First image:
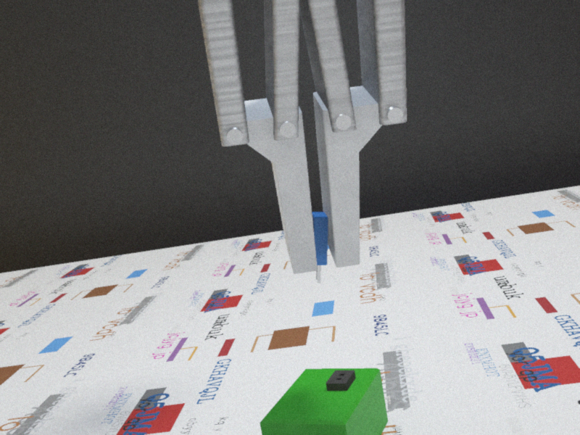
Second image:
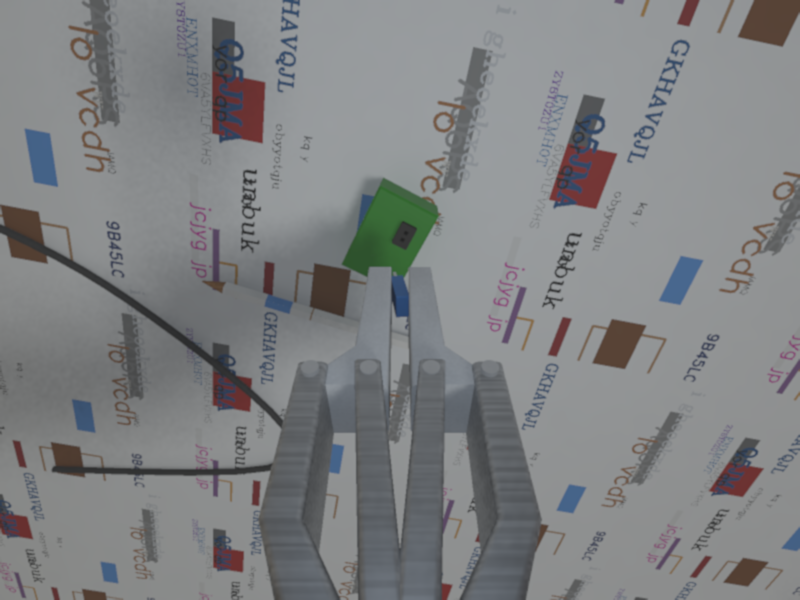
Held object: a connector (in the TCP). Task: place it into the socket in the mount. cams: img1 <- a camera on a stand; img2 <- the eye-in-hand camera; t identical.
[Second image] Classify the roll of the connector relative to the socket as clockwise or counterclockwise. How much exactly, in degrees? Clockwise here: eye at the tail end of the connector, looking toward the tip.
counterclockwise, 27 degrees

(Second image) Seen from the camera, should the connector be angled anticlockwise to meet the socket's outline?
No

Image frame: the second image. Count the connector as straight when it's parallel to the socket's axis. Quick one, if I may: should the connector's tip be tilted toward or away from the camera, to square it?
Away

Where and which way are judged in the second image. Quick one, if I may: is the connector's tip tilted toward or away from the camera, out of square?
Toward

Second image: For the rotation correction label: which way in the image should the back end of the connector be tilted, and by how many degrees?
Left, 11°

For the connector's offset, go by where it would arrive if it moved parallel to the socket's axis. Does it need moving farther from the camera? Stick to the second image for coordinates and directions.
No.

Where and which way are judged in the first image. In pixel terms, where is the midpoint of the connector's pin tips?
(318, 281)

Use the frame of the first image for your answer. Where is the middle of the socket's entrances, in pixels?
(340, 376)

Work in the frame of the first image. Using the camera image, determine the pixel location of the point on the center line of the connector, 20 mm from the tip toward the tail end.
(319, 222)

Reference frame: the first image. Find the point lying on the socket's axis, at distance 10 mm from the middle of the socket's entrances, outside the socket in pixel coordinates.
(335, 349)

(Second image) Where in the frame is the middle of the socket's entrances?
(404, 236)

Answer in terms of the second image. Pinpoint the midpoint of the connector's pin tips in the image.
(394, 277)

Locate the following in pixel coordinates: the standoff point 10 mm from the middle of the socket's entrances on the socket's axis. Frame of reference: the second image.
(403, 243)

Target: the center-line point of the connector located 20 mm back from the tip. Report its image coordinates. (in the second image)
(401, 303)

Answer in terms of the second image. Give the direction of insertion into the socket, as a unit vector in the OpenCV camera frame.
[0.04, -0.43, 0.90]

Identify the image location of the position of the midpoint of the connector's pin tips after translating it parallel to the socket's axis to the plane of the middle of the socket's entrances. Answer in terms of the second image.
(398, 246)

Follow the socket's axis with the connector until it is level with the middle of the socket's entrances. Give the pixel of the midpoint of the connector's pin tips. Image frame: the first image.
(335, 383)

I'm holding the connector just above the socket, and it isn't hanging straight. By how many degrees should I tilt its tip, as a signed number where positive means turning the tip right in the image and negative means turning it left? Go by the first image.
11°

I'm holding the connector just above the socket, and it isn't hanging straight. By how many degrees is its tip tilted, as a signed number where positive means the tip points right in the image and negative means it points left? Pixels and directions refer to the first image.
-11°
